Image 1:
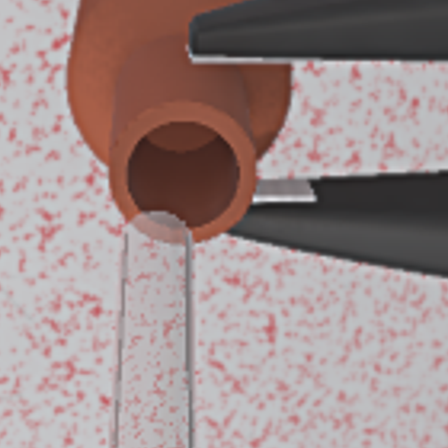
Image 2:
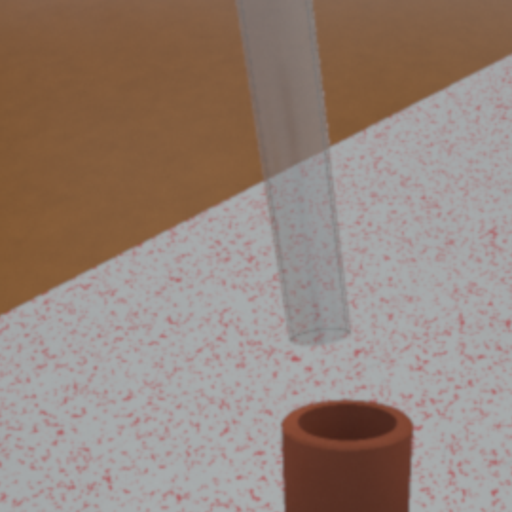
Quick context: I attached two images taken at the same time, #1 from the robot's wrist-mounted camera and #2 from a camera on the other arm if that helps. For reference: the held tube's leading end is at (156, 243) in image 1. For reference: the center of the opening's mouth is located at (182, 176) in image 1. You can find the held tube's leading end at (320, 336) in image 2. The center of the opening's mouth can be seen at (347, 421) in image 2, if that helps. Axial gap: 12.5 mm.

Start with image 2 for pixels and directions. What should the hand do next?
Swing the held tube's rear end 7° right, pivoting on its tip. Shift the held tube 4 mm right and 4 mm to the near side. Then slide it straight in.
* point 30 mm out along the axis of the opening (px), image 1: (186, 273)
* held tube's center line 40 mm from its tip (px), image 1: (152, 440)
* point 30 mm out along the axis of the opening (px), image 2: (348, 220)
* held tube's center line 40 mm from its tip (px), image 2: (278, 36)
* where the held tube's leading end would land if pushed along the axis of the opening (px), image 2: (321, 412)
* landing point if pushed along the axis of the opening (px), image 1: (156, 205)
